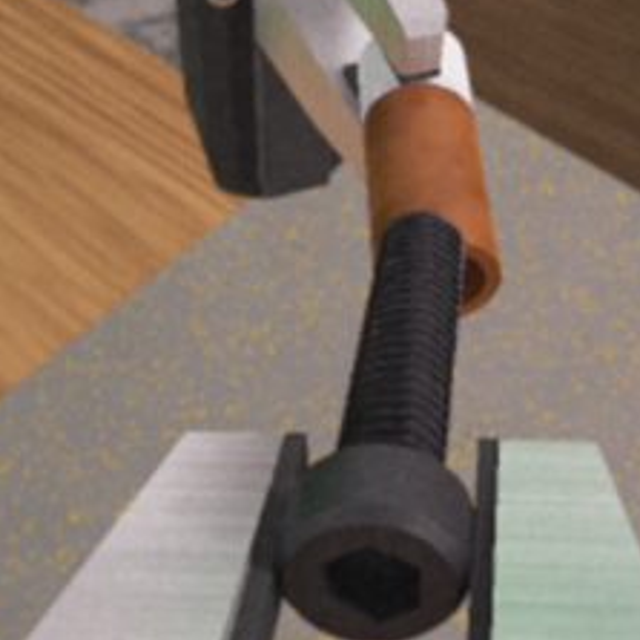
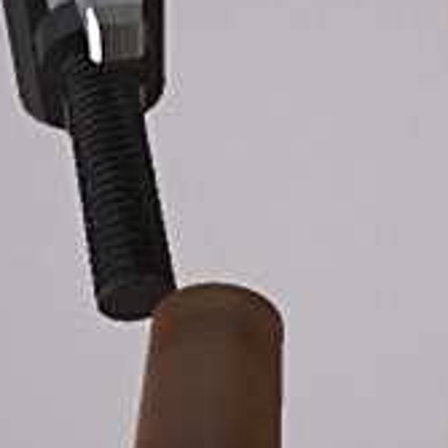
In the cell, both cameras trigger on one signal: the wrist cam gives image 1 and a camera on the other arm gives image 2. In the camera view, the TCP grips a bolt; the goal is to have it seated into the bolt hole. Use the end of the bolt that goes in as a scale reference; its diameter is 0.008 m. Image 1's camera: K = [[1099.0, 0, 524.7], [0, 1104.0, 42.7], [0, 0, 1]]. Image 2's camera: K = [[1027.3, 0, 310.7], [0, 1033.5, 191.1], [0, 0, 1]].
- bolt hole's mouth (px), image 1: (438, 283)
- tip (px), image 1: (422, 243)
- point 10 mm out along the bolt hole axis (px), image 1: (449, 372)
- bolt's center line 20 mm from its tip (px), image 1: (398, 400)
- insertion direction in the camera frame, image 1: [-0.16, -0.64, 0.75]
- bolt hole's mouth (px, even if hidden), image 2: (217, 326)
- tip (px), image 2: (137, 301)
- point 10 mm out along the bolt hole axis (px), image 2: (224, 249)
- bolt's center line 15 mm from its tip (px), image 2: (116, 176)
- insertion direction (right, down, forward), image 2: [0.00, 0.68, -0.73]
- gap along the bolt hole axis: 1.2 mm
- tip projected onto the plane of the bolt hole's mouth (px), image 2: (136, 311)
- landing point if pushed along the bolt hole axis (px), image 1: (421, 233)

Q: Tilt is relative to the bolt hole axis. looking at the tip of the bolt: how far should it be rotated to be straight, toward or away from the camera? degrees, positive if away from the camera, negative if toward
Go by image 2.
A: -9°

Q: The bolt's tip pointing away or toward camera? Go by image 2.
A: away

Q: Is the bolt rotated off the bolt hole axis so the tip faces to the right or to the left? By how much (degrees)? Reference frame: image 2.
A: right, 15°

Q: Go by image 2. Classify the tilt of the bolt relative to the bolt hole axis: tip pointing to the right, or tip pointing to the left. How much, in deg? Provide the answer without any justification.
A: right, 15°

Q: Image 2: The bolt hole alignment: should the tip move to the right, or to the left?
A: right

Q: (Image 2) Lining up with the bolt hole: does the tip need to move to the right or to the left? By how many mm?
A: right, 7.8 mm

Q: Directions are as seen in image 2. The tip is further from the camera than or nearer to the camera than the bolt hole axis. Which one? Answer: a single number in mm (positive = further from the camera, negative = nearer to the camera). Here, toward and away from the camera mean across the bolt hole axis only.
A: -0.9
